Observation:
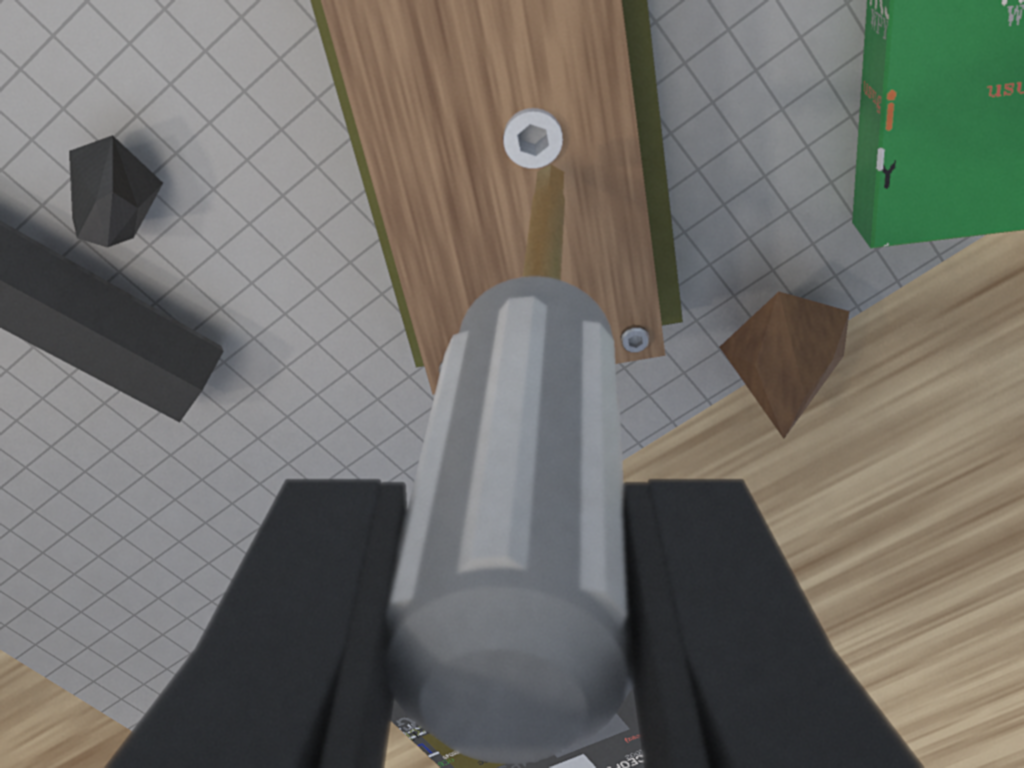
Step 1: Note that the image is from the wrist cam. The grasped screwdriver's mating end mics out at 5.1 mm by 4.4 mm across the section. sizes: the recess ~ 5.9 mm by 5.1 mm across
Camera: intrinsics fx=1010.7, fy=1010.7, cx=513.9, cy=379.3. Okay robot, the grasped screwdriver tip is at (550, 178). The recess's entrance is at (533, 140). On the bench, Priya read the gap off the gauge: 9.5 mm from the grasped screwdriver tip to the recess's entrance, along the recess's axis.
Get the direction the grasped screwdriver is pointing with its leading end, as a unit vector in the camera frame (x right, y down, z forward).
[0.06, -0.52, 0.85]

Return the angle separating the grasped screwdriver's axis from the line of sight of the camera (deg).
20

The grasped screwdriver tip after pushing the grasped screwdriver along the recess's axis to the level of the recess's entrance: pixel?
(547, 157)

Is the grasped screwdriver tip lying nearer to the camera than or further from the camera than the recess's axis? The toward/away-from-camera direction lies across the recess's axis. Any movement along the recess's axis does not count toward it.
further

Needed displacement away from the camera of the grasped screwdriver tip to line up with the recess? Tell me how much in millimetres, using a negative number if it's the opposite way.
-3

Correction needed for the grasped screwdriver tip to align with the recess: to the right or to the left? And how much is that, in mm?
2 mm left

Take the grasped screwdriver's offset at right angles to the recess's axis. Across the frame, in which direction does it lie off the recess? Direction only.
right

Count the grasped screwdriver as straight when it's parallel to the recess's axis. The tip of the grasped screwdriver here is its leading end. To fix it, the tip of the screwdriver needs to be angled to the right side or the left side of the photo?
It needs to be angled to the left side.

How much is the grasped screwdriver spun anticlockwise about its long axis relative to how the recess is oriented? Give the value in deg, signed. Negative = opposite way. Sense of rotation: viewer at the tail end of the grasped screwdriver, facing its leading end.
-11

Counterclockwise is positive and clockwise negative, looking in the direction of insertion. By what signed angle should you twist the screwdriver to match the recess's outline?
+11°

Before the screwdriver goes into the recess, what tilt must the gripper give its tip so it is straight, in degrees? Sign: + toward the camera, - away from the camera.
+2°

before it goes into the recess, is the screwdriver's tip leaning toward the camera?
no
